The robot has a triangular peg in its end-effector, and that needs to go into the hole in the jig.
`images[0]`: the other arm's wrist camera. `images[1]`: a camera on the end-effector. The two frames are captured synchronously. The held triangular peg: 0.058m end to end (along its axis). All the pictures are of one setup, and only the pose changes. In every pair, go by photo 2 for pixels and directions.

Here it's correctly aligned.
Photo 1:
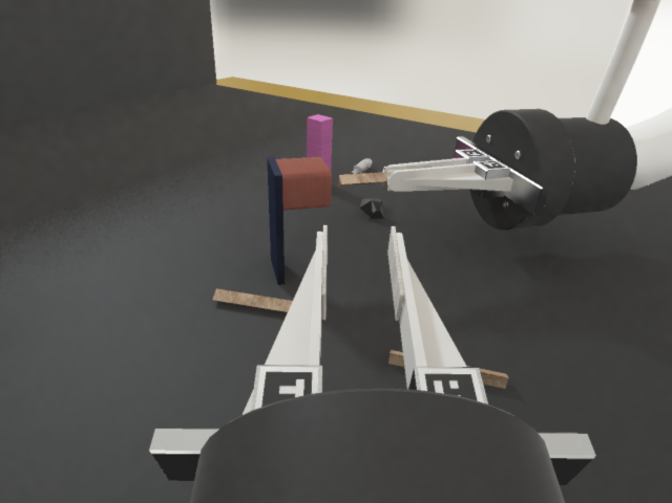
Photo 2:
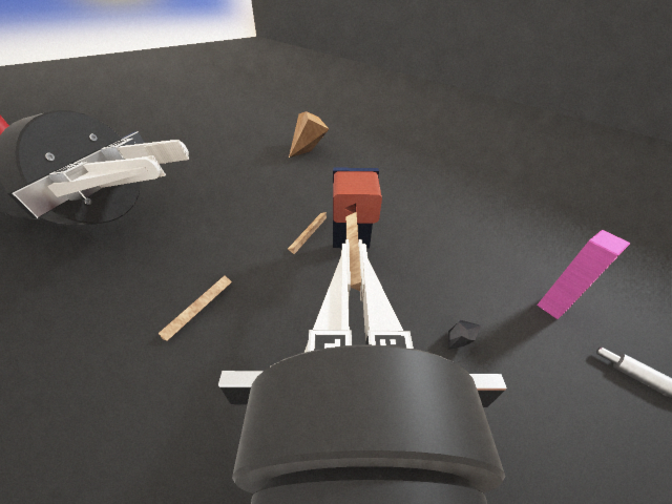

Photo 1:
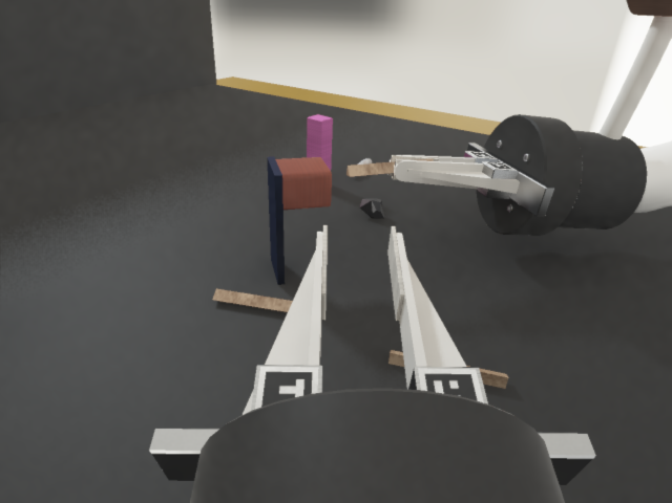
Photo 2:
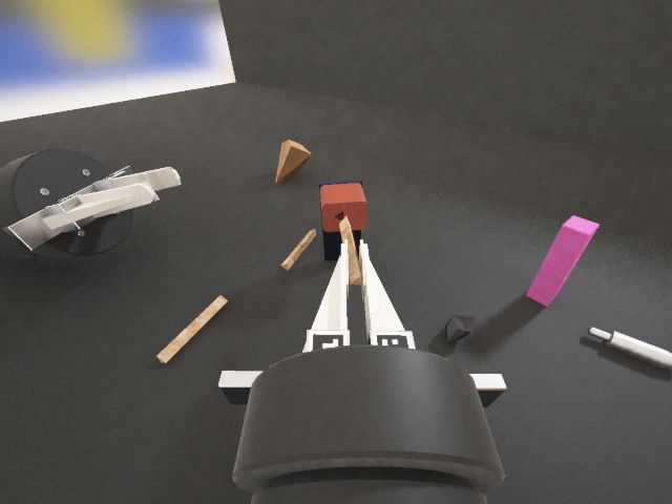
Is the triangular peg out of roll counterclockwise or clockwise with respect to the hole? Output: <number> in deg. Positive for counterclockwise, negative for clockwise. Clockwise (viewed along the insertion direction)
19.2
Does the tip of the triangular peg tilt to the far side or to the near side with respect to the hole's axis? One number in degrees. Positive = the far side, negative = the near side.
1.0

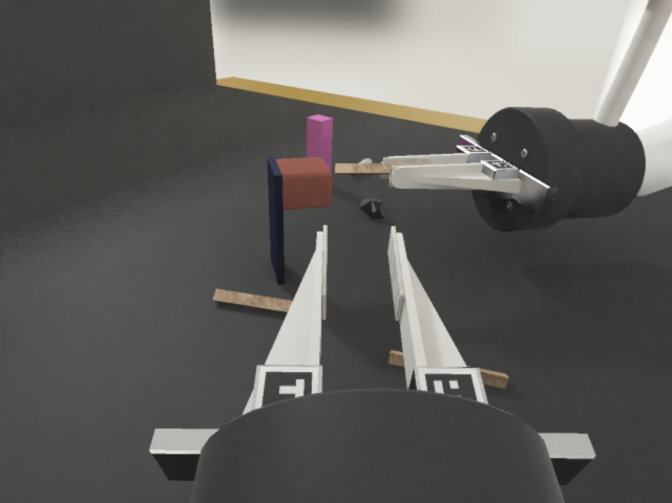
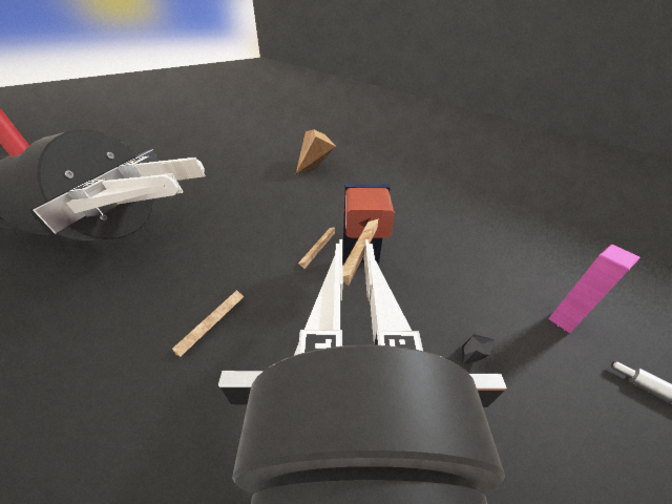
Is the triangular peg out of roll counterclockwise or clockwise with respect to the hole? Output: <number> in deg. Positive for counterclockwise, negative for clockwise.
0.0
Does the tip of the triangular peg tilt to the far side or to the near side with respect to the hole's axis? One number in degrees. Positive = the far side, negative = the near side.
8.6

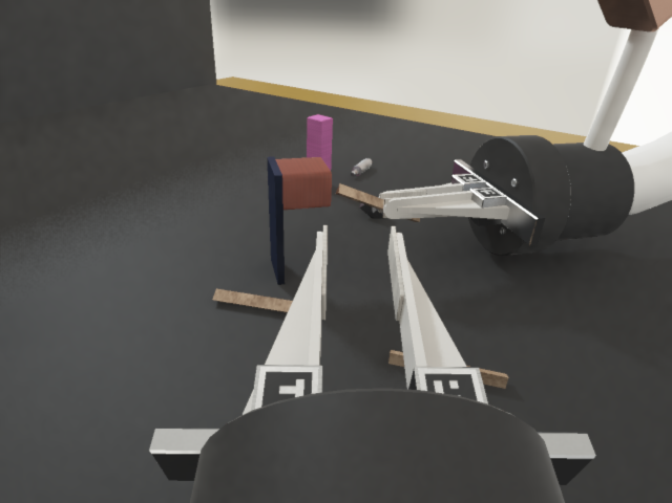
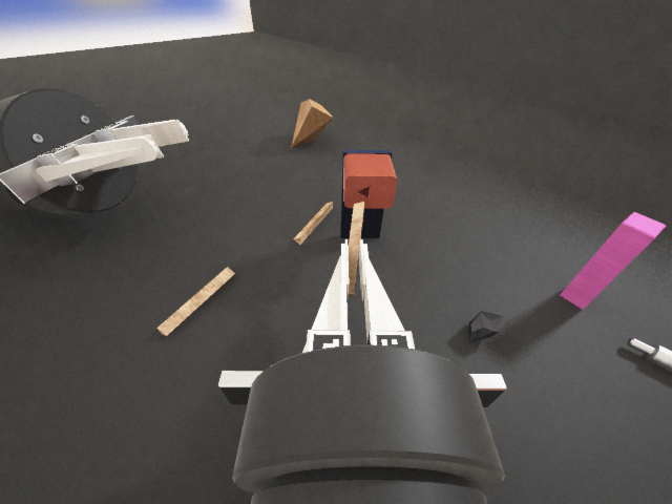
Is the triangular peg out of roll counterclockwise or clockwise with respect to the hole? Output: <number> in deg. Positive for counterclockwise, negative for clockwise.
2.1
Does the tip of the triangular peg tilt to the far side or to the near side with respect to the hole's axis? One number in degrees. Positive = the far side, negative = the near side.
-20.0

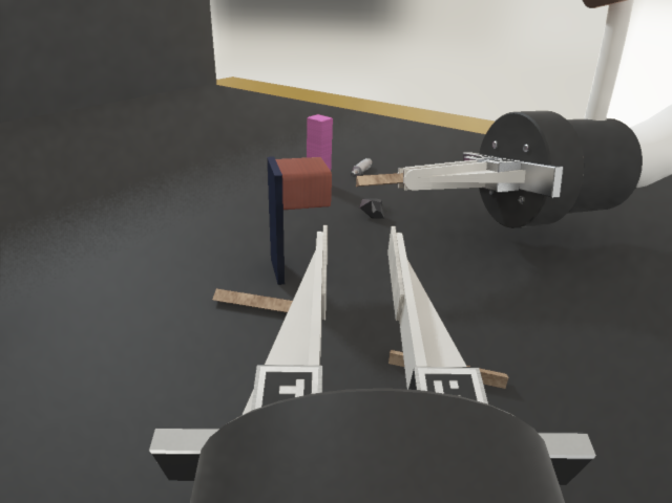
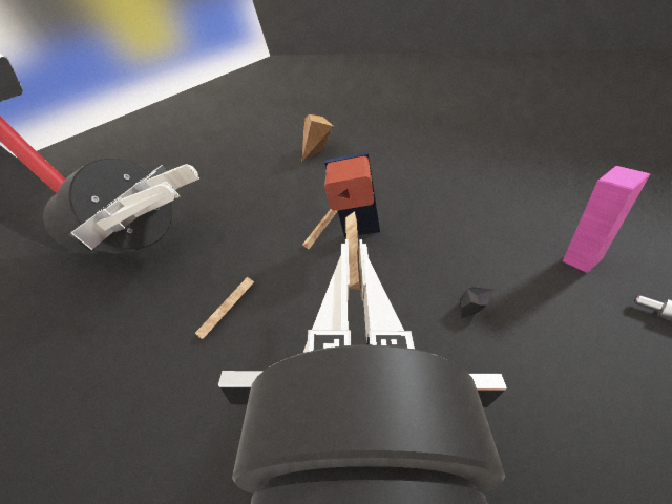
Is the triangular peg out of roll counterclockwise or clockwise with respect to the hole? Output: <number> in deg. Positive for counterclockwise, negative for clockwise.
0.4
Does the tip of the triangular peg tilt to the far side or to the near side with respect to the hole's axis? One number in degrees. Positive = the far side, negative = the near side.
0.1

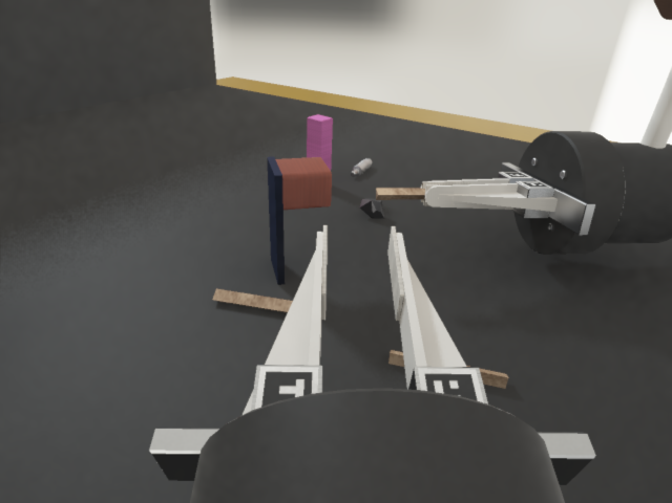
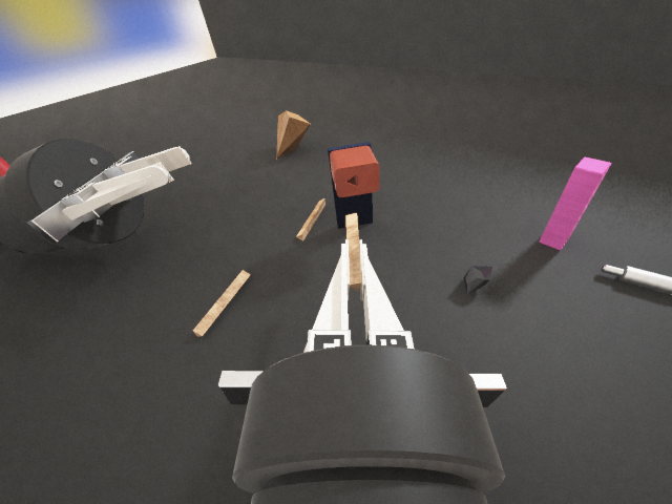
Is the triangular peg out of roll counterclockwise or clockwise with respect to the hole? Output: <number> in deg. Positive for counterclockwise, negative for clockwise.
-19.3
